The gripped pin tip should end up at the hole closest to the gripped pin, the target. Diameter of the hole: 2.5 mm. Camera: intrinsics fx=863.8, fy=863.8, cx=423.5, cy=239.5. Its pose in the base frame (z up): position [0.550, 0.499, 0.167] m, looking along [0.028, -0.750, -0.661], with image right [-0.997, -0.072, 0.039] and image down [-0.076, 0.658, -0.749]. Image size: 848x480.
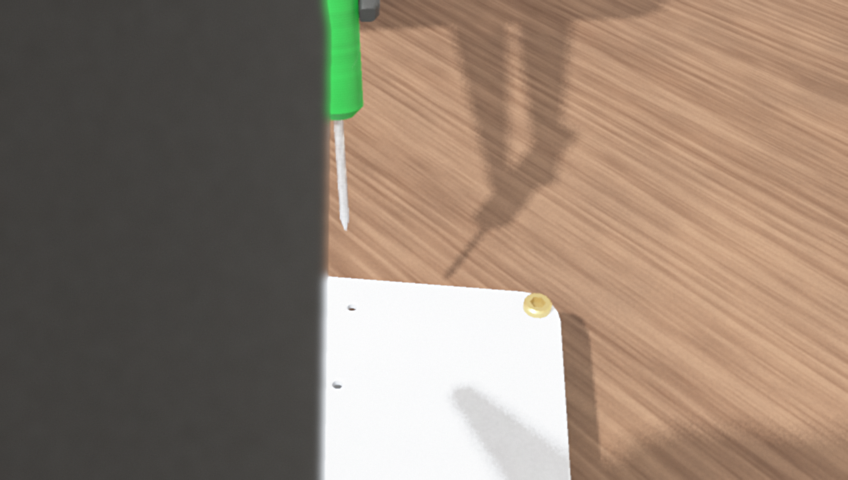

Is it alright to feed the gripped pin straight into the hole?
Not yet. Tilt the gripped pin's back end 2° right and 16° toward the camera, pivoting on its tip. Move the gripped pin 1.0 mm right and 2.6 mm toward the camera. Then push it straight in.
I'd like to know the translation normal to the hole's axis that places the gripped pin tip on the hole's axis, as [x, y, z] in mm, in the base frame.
[-1.4, 2.5, 0.0]
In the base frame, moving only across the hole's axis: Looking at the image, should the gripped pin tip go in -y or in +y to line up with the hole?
+y
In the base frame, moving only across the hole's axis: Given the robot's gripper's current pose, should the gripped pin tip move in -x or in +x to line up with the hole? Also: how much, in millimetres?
1.4 mm -x
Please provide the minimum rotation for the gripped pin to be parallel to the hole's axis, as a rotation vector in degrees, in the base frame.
[-15, -4, 0]
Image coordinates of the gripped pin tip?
(345, 230)
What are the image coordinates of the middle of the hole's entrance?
(352, 306)
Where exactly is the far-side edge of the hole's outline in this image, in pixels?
(351, 302)
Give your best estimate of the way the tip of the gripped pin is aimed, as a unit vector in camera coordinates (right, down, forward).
[0.02, 0.90, 0.44]
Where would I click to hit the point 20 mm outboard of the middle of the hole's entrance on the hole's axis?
(350, 243)
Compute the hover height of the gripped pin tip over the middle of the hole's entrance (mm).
21.4
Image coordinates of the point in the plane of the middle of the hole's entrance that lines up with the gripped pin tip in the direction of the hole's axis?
(347, 298)
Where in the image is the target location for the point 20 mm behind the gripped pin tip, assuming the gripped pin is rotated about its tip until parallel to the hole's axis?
(343, 157)
